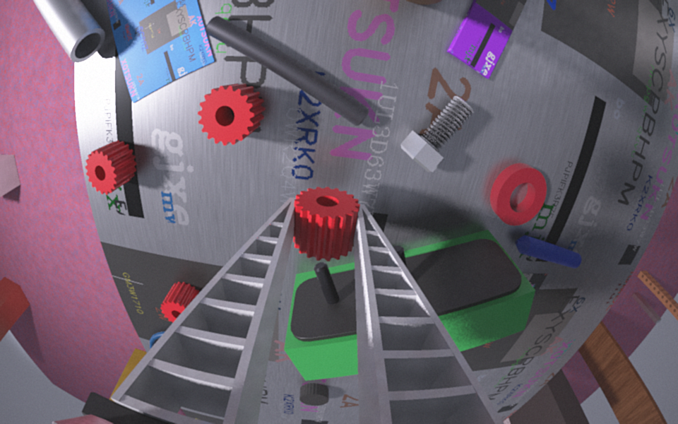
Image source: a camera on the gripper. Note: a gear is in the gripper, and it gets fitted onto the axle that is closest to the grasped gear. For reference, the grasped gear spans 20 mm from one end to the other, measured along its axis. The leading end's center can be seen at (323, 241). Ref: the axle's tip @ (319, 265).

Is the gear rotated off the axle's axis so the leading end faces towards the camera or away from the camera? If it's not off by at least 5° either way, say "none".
away
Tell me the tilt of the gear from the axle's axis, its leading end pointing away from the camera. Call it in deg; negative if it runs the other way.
8
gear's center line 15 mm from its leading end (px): (326, 211)
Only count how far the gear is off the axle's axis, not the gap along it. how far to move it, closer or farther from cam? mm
farther, 1 mm
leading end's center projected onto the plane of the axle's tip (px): (330, 263)
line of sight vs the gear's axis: 54°
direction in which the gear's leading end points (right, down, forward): [-0.10, 0.86, 0.50]
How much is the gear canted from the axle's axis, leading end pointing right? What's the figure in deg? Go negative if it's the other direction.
-19
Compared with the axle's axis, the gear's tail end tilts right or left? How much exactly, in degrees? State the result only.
right, 19°
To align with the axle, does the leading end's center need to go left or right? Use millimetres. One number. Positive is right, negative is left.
-5
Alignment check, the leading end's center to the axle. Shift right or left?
left
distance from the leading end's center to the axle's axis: 5 mm
